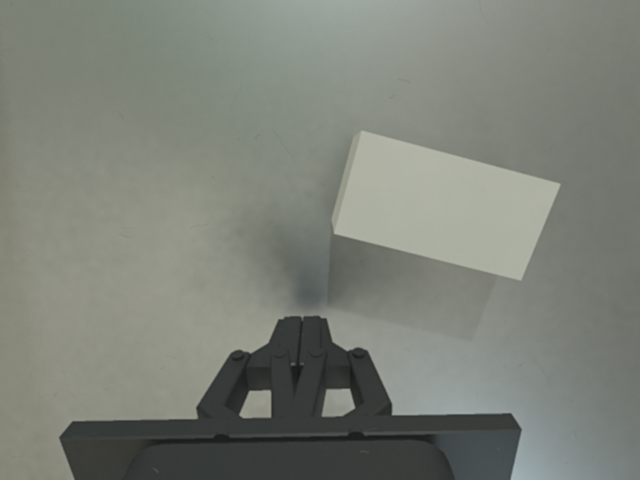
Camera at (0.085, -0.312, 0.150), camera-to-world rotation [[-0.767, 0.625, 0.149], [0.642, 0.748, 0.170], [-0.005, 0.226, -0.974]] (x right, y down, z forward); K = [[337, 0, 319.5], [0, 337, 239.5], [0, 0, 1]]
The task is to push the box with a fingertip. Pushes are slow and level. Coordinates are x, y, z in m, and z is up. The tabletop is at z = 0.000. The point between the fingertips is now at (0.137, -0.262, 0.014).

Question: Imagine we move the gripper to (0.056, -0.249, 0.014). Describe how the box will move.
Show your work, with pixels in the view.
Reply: The push goes from (302, 328) to (473, 235).
In the view, it goes mostly right.
The center of mass is at (431, 203).
The push's line passes below the center of mass.
Pushing right, below the center of mass, turns it counterclockwise.
Answer: It slides, and turns counterclockwise by about 20° (seen from above).

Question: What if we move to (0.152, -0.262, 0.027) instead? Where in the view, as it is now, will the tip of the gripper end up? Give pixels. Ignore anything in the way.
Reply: (272, 364)

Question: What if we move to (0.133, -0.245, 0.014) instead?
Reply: (335, 350)
